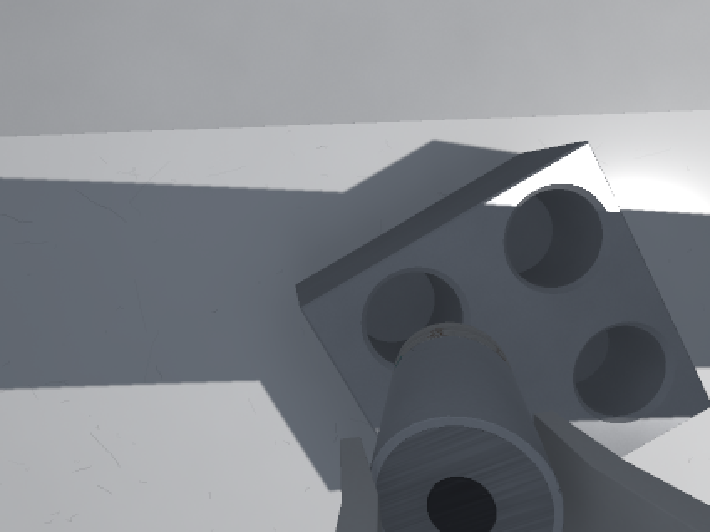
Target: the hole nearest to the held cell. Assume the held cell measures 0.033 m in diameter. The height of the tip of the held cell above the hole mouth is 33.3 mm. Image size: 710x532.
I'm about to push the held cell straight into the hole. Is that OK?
No. Swing the held cell's tail end 18° to the right, pivoting on its tip. Move the held cell 1.3 mm to the left and 8.0 mm toward the top of the picture. Then push it straight in.
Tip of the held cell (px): [451, 376]
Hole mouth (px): [416, 321]
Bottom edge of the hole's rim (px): [414, 369]
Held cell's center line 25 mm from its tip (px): [453, 414]
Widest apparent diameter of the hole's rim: 100 px
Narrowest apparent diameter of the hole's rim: 95 px
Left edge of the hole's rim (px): [366, 322]
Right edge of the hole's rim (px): [464, 321]
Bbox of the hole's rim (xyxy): [367, 273, 464, 369]
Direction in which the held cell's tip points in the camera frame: [0.25, -0.16, 0.95]
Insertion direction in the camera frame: [-0.06, -0.14, 0.99]
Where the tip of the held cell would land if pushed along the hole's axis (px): [418, 343]
